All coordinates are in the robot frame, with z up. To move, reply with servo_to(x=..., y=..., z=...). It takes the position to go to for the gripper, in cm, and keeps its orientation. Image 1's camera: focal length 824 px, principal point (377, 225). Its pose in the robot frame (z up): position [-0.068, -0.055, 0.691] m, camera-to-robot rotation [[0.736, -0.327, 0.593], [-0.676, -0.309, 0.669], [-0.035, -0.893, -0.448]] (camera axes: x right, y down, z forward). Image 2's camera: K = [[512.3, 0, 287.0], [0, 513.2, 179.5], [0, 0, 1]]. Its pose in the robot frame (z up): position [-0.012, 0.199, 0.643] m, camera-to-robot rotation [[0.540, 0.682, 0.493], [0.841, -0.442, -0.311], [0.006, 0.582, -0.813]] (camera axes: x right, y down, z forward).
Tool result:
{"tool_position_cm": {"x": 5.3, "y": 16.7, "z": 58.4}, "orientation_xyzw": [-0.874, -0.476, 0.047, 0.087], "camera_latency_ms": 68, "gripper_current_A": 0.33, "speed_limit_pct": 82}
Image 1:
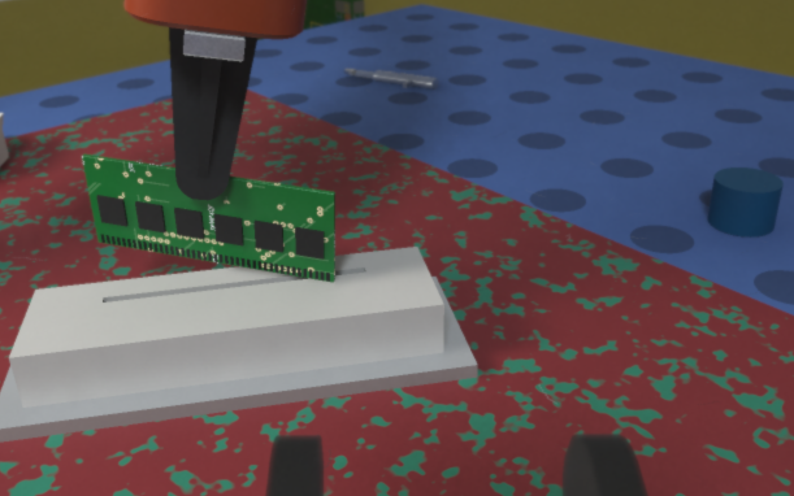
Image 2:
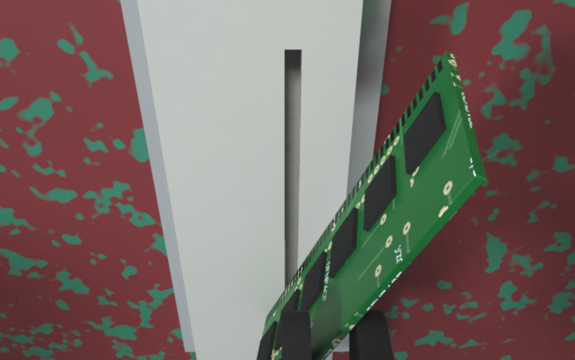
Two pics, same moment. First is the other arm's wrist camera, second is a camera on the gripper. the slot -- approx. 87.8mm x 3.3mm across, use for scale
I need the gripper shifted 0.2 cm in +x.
servo_to(x=5.5, y=16.7, z=58.4)

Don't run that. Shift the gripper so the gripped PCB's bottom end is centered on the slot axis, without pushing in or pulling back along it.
servo_to(x=5.3, y=15.4, z=58.4)
